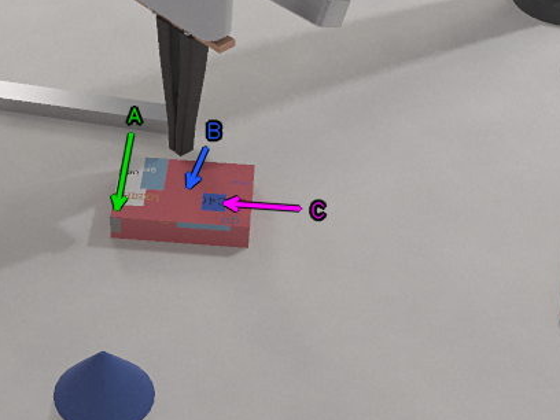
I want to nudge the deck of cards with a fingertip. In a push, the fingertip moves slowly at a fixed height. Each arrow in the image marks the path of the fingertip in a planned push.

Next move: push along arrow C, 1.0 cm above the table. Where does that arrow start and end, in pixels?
From [298, 208] to [225, 203]

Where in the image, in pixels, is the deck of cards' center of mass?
[183, 200]

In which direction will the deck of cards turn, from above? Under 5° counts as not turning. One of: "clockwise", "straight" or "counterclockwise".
straight
